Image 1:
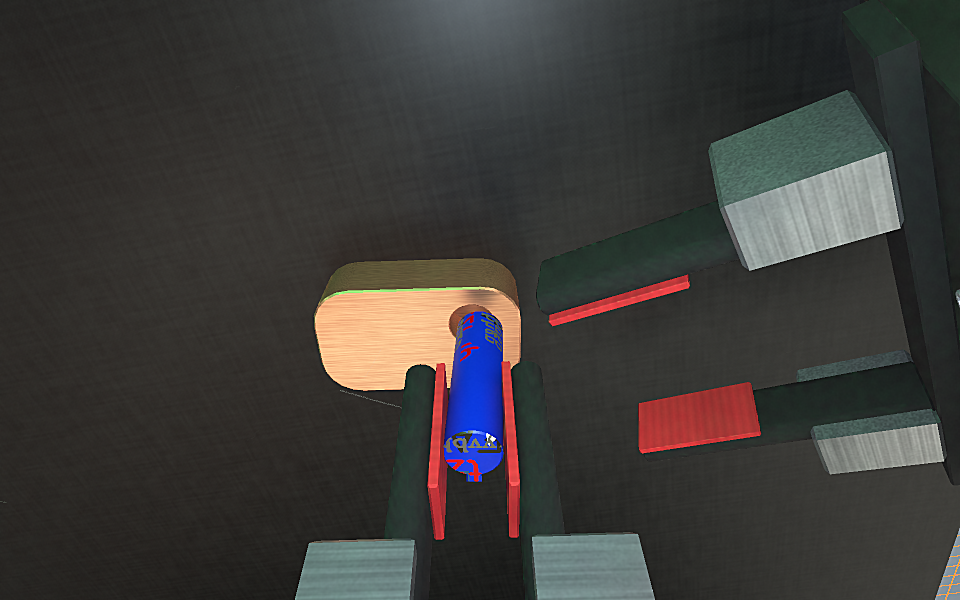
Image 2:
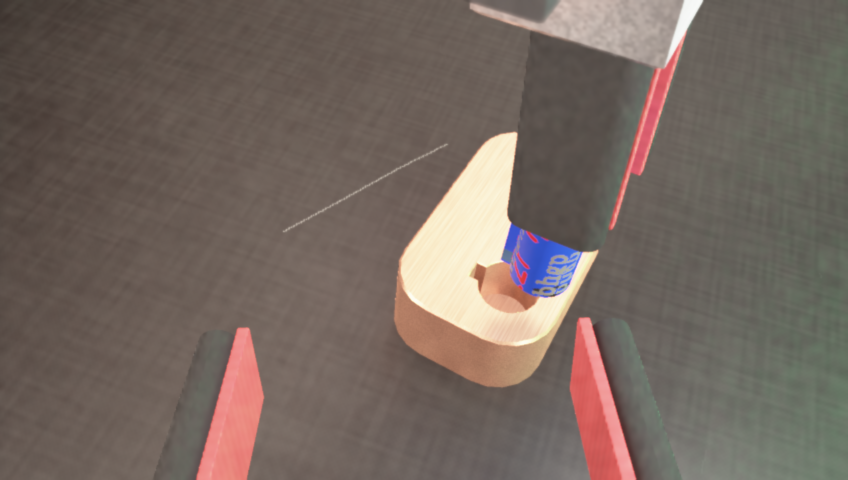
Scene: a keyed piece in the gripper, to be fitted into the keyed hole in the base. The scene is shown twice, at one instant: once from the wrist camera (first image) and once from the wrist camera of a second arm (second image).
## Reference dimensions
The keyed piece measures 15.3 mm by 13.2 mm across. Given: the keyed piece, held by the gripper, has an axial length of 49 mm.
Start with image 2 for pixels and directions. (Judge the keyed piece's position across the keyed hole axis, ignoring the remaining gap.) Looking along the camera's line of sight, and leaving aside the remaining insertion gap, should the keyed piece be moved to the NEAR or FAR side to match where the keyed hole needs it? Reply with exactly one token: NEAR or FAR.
FAR

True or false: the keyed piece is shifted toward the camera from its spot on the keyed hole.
True

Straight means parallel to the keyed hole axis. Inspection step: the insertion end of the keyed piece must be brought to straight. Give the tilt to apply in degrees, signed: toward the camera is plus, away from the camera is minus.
-2.3°

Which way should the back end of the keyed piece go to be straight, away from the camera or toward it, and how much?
Toward the camera, 2.3 degrees.

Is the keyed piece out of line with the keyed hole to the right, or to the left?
right

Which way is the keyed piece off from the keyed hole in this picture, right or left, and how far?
Right, 6 mm
